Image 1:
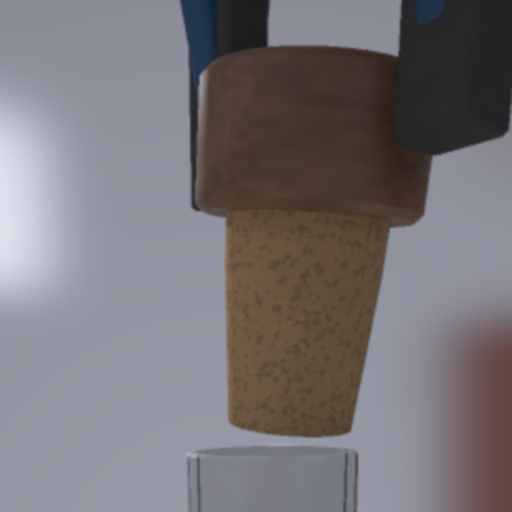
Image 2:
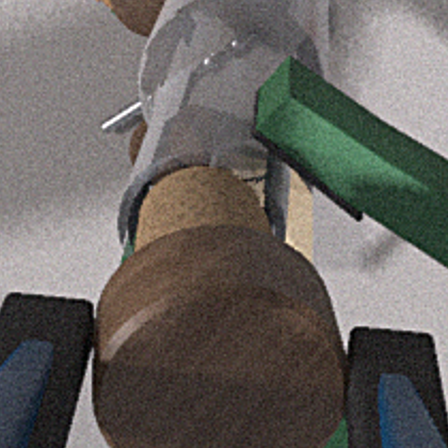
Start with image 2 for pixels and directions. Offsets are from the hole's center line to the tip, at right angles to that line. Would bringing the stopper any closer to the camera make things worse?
Yes
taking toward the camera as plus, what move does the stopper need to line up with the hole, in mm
-3.3 mm
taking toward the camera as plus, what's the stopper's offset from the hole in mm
+3.3 mm
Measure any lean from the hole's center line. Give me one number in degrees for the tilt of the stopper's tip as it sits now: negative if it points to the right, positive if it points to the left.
+9°
